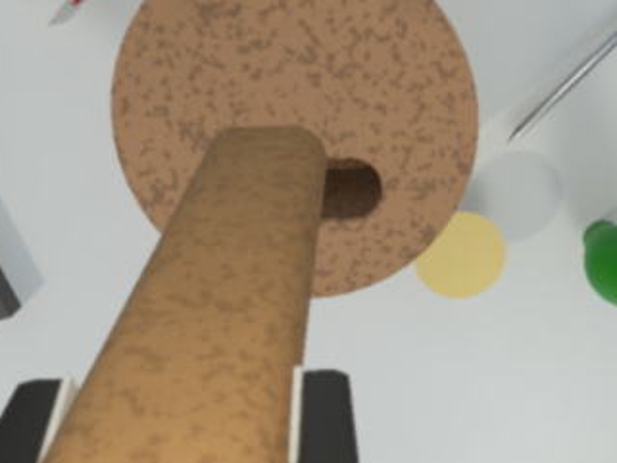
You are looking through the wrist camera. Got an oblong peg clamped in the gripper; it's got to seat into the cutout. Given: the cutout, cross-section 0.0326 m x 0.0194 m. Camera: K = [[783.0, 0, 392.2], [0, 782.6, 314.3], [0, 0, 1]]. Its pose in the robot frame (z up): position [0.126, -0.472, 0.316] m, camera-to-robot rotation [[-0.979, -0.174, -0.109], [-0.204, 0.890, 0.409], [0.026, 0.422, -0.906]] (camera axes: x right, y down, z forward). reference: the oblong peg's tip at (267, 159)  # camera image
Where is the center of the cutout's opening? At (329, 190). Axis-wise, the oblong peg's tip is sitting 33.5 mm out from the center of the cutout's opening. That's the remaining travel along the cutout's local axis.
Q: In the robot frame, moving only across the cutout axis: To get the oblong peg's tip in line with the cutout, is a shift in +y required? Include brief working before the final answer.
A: Move right ≈ 14.1 mm, along [-0.98, -0.20, 0.00]
Move down in the image ≈ 17.8 mm, along [-0.20, 0.98, 0.00]
y: 14.1 × -0.2 + 17.8 × 0.98 = 14.6 mm
So: yes
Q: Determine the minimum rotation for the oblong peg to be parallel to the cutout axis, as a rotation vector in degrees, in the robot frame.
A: [5, 1, 0]
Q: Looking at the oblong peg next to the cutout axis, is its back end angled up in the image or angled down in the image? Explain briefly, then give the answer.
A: Tip at (267, 159)
50 mm back along its center line: (241, 241)
If it were straight, that would be at (238, 220)
The difference has a component of 21.7 px down in the image
At about 4.69 px/mm, that's 21.7 / 4.69 = 4.6 mm
Its back end leans asin(4.6 / 50) = 5° that way, so its tip points up in the image
So: down
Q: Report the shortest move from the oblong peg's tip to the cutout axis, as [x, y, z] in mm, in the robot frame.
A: [-17.4, 14.6, 0.0]
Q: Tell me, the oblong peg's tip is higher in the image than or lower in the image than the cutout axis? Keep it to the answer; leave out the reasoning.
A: higher
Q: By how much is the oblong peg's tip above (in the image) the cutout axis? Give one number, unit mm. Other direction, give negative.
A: 17.8
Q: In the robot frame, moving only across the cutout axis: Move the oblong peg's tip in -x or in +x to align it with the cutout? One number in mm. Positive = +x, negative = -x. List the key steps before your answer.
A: Move right ≈ 14.1 mm, along [-0.98, -0.20, 0.00]
Move down in the image ≈ 17.8 mm, along [-0.20, 0.98, 0.00]
x: 14.1 × -0.98 + 17.8 × -0.2 = -17.4 mm
So: -17.4
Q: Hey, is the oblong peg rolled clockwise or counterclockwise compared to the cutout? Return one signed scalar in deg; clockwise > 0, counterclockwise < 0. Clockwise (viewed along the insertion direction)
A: 0
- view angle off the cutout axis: 16°
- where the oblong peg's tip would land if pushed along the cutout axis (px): (280, 132)
